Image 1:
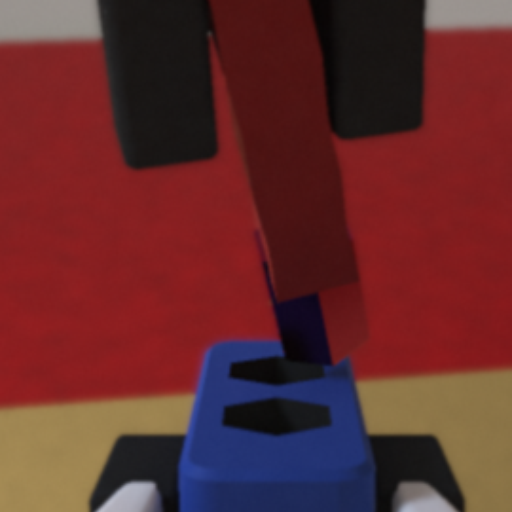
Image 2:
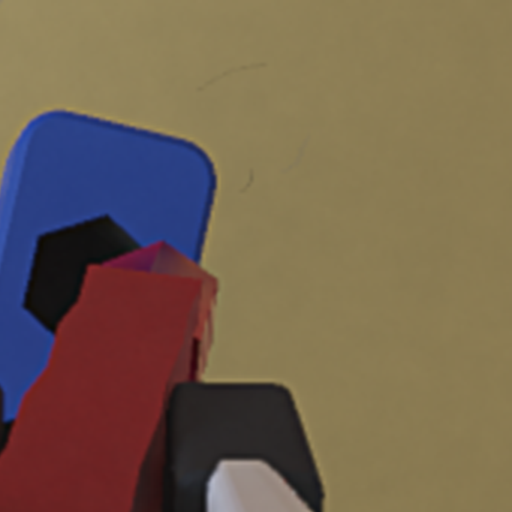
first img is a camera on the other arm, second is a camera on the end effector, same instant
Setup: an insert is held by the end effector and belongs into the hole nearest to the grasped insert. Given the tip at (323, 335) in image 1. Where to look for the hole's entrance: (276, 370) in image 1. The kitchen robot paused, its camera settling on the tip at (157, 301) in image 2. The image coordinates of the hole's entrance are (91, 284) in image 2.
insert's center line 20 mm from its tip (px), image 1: (297, 211)
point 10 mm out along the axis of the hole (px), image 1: (276, 296)
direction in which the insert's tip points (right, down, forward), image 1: [0.18, 0.75, 0.64]
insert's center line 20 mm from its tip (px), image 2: (127, 382)
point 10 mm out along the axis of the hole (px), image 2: (104, 278)
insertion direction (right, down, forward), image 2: [-0.13, 0.11, 0.99]
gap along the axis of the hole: 4.8 mm
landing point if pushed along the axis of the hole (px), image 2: (150, 304)
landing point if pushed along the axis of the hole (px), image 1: (323, 371)
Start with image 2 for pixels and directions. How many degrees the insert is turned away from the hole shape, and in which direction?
8° counterclockwise
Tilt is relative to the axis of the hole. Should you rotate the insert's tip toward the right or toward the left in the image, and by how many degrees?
Toward the left, 16°
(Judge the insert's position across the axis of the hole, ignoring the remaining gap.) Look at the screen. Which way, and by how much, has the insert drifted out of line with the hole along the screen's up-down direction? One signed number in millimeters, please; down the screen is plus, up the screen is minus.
+1.8 mm
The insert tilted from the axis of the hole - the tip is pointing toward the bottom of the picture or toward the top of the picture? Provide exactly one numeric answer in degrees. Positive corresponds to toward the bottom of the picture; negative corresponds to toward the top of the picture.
-23
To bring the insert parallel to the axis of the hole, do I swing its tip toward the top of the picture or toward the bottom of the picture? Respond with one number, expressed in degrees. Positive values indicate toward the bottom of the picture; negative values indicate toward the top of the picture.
23
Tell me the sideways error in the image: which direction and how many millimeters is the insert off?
Right, 5.8 mm
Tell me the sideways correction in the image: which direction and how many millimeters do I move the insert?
Left, 5.8 mm
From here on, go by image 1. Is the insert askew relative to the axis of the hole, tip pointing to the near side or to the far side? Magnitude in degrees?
27° to the far side
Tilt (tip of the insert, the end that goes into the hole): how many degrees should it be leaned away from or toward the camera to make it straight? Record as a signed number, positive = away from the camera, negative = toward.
-27°
